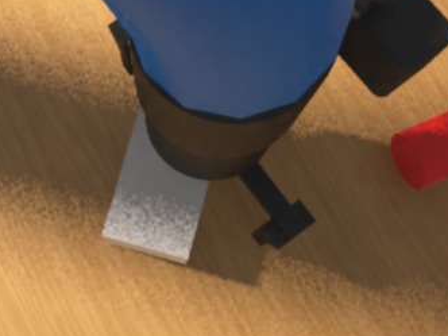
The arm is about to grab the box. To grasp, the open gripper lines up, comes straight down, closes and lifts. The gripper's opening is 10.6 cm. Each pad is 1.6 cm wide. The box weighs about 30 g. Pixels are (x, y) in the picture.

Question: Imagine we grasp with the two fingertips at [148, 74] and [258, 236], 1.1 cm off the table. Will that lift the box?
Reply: No
